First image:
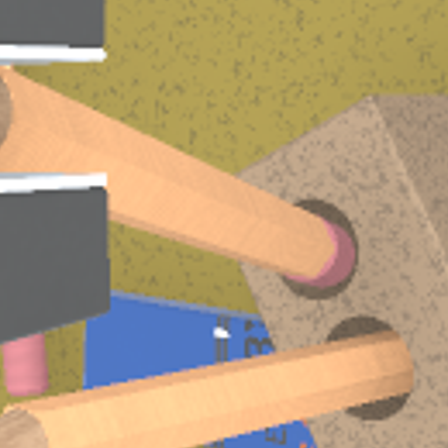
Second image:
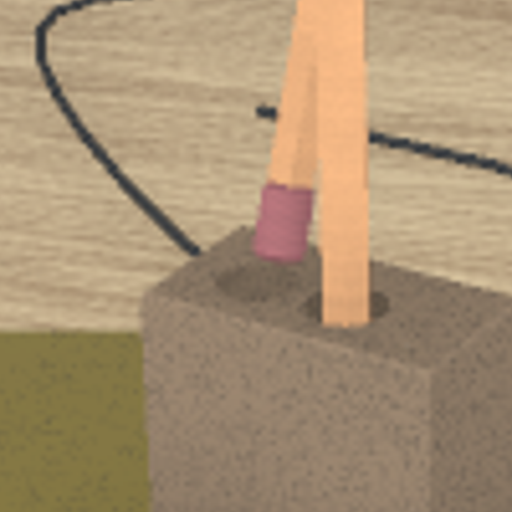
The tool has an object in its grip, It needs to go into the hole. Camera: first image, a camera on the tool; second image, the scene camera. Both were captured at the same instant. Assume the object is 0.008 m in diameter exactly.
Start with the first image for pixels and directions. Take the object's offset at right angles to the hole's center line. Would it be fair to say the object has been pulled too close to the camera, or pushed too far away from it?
pulled

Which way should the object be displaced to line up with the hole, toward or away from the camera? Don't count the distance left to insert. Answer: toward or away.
away

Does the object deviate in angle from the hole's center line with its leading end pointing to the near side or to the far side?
Far side

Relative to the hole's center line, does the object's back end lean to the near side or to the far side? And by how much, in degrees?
Near side, 20 degrees

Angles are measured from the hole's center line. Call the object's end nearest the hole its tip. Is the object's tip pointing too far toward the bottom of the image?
Yes

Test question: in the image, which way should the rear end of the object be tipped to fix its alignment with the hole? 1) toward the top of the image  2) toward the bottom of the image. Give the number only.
2
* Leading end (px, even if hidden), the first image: (323, 254)
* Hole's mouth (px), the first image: (313, 249)
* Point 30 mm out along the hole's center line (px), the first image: (169, 267)
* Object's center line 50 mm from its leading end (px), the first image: (208, 209)
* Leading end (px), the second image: (277, 260)
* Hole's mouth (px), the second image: (258, 282)
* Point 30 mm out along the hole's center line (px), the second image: (251, 99)
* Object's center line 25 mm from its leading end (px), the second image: (305, 96)
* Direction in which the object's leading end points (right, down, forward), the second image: [-0.17, 0.97, 0.17]
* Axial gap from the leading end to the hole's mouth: 0.30 cm
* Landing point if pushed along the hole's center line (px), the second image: (277, 277)
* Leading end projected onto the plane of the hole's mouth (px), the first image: (336, 253)
